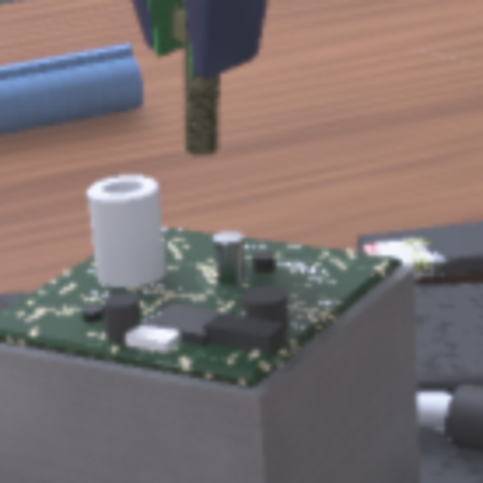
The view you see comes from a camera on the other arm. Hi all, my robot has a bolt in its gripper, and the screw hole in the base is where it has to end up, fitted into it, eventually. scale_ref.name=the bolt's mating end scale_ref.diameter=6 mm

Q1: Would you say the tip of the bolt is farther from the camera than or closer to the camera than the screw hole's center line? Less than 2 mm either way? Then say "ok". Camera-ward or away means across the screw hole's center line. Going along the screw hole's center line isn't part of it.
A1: farther
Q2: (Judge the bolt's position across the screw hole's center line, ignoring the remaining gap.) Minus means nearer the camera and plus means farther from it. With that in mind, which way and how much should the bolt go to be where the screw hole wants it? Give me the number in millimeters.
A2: -9 mm
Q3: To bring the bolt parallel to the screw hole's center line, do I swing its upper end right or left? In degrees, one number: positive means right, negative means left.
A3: -4
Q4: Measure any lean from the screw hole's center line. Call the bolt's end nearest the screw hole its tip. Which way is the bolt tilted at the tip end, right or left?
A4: Left
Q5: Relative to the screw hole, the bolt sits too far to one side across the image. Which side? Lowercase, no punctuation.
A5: right
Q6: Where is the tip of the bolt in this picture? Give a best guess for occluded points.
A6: (201, 149)
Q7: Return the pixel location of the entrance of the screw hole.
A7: (123, 187)
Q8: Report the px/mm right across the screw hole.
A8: 6.2
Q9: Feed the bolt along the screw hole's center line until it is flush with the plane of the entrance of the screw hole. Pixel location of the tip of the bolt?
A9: (202, 162)
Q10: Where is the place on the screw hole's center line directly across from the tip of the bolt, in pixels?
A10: (121, 173)
